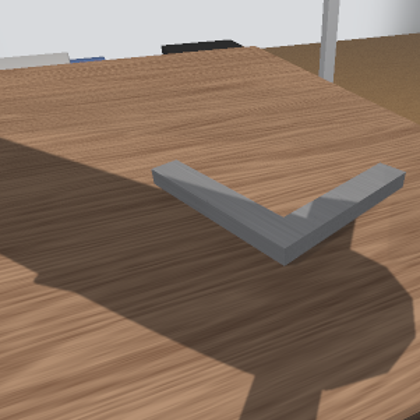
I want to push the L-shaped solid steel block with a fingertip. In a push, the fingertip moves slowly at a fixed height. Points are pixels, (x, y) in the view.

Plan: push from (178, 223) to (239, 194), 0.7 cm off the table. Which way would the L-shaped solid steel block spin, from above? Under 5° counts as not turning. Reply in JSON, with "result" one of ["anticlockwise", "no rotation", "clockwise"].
{"result": "clockwise"}
